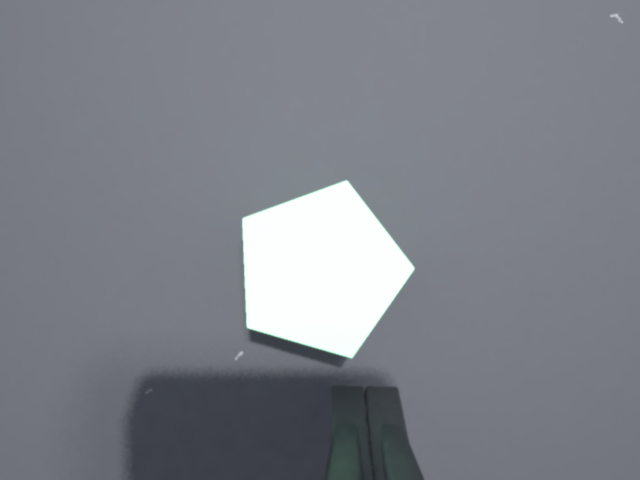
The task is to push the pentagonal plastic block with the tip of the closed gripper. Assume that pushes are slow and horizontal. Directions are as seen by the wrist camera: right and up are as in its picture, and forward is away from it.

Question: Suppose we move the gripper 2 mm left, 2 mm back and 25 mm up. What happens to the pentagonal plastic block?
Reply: It slides, and turns counterclockwise by about 10° (seen from above).
